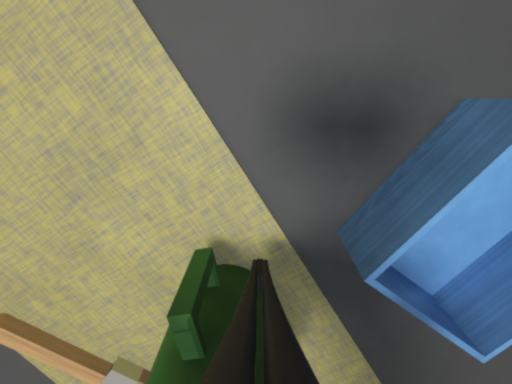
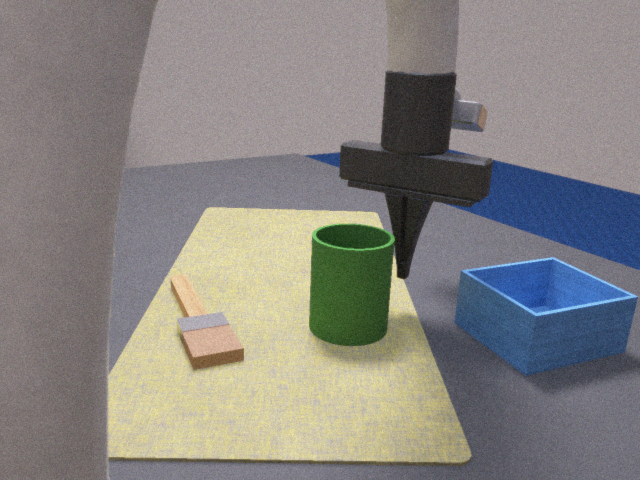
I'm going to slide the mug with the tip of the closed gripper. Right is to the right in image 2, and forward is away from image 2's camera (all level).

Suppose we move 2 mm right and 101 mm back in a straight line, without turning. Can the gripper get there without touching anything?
Yes.
